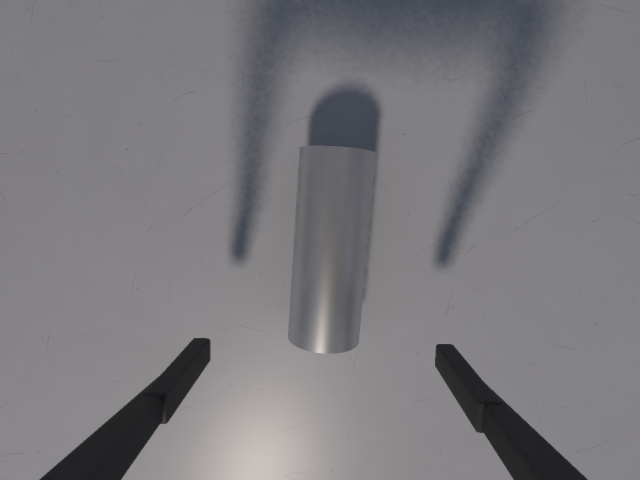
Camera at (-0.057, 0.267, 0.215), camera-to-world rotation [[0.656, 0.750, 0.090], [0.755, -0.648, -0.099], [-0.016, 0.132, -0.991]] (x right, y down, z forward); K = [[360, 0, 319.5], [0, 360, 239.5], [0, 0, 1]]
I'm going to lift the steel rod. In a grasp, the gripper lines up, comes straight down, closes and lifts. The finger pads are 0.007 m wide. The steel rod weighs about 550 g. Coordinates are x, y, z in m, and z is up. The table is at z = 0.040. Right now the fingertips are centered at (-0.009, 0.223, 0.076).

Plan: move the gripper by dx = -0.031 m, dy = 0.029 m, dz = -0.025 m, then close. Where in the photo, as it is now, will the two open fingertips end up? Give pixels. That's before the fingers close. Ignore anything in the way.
(227, 238) and (425, 242)

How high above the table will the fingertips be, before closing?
0.011 m

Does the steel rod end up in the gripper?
Yes.
